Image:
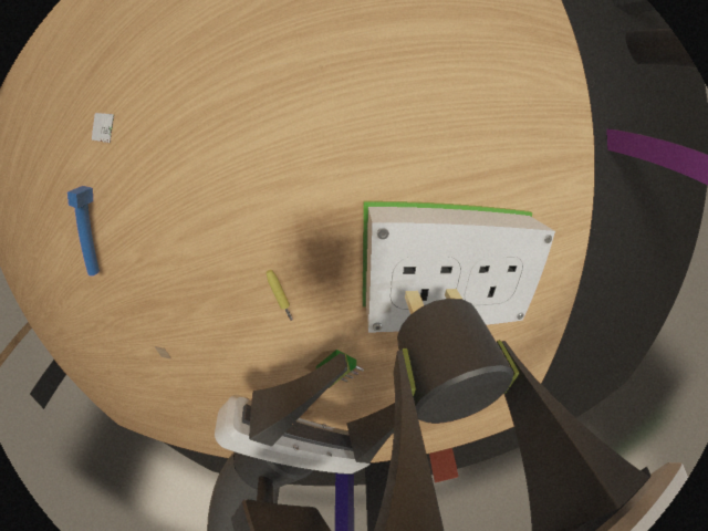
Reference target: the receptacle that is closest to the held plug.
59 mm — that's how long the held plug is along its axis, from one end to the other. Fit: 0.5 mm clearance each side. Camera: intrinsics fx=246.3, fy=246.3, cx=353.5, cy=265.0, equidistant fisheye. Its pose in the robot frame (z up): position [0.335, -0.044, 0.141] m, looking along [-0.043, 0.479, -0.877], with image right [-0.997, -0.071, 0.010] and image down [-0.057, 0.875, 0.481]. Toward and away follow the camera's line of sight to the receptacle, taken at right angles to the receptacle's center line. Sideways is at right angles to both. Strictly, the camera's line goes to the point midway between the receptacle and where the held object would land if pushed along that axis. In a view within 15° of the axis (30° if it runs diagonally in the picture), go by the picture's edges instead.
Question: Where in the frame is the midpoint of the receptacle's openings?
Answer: (426, 284)

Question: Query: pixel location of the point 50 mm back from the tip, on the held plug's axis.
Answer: (459, 384)

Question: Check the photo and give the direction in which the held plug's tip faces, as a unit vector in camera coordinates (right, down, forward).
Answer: [-0.05, -0.51, 0.86]

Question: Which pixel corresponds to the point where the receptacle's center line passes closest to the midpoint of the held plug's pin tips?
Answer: (432, 298)

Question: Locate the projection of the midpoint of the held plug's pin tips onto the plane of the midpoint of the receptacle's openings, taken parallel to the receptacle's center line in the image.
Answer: (421, 291)

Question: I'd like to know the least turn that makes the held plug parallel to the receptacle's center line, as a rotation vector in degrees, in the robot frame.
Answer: [2, 3, 0]

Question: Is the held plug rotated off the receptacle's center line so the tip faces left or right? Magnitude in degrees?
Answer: left, 1.2°

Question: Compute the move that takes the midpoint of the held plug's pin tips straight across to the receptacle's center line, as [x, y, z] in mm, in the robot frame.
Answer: [-1.4, -5.1, 0.0]

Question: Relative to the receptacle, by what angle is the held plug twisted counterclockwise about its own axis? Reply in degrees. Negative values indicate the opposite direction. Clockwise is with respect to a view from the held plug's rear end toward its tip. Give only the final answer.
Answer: -0.2

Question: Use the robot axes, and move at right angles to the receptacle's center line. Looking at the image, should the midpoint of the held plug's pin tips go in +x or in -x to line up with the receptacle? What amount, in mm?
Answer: -x, 1 mm

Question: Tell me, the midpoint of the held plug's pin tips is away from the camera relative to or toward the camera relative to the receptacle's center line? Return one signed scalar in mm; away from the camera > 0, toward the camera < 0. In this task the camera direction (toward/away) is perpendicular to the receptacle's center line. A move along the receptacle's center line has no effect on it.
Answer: +4

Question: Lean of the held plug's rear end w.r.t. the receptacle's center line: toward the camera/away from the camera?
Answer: away

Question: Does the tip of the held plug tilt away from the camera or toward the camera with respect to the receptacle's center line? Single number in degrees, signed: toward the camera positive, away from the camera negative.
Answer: +3.0
